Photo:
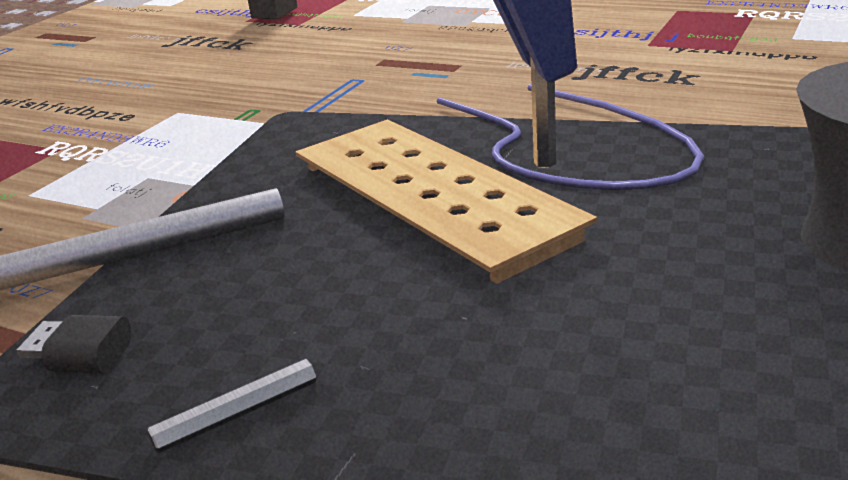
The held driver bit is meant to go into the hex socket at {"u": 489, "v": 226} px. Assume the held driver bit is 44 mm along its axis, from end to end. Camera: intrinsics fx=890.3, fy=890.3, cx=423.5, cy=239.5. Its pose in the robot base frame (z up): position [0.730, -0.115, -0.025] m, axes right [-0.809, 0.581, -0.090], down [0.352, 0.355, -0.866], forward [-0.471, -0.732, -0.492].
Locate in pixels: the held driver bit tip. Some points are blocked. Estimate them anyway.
[545, 164]

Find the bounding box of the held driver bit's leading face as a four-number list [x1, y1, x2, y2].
[535, 160, 554, 167]

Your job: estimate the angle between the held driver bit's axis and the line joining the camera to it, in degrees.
65

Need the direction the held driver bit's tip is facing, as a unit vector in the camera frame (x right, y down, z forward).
[0.09, 0.87, 0.49]

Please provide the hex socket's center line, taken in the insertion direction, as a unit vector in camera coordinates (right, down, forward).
[0.09, 0.87, 0.49]

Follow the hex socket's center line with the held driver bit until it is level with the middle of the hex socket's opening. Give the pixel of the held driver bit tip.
[546, 226]

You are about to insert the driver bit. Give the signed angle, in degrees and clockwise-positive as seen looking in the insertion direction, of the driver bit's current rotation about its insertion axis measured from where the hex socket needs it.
+22°

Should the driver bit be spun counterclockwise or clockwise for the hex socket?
Counterclockwise

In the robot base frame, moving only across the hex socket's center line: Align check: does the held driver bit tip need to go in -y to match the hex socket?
yes

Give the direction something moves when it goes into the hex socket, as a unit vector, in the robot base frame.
[0.00, 0.00, -1.00]

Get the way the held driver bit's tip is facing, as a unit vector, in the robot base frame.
[0.00, 0.00, -1.00]

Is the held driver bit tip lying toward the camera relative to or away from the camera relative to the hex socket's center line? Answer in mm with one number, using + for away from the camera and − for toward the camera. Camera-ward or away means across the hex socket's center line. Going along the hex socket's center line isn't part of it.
-1.8

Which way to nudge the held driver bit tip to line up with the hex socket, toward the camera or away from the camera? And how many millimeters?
1.8 mm away
